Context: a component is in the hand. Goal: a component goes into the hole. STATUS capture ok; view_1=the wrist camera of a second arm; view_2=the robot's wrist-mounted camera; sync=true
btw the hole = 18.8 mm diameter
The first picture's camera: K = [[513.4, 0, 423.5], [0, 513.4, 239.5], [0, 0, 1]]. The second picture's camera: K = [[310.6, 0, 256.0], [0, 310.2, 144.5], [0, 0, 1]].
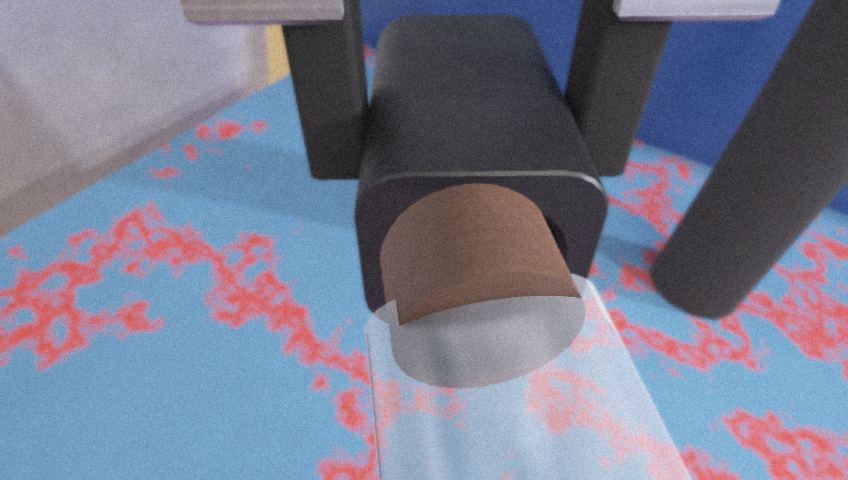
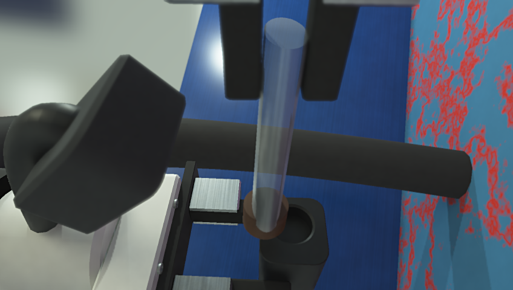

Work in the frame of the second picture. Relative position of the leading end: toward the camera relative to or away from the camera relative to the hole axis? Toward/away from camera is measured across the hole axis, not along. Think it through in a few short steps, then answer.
The second picture: leading end at (264, 221), hole at (292, 223)
The first picture: leading end at (462, 245), hole at (493, 261)
Let g be the gap along the axis, d the offset away from the second picture's camera, and s the offset to the right in the second picture
s ≈ -12.7 mm
In the second picture it looks -2.1 mm out along the axis: 0.48 g + 0.87 d + 0.08 s = -2.1
In the first picture it looks -2.1 mm out along the axis: 0.71 g + 0.21 d + 0.67 s = -2.1
Solving: g = 11.2 mm, d = -7.4 mm
=> Toward

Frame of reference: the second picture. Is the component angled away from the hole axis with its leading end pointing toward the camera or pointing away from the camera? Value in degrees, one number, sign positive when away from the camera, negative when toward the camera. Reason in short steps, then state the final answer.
If it were straight, the component would be seen about 28° from end-on
It's seen about 37° from end-on
Its rear end leans 37 - 28 = 9° away from the camera, so its leading end points toward the camera
=> -9

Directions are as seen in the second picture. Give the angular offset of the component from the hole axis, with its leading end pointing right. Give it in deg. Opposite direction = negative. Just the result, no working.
-2
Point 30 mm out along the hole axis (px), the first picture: (526, 473)
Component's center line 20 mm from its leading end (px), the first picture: (513, 418)
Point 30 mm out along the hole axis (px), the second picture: (299, 186)
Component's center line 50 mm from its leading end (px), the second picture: (274, 128)
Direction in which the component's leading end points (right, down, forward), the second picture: [-0.05, 0.77, 0.64]
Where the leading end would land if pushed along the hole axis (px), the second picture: (263, 233)
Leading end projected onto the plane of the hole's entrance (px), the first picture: (457, 185)

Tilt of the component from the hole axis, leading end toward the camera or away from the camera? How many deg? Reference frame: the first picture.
Toward, 4°
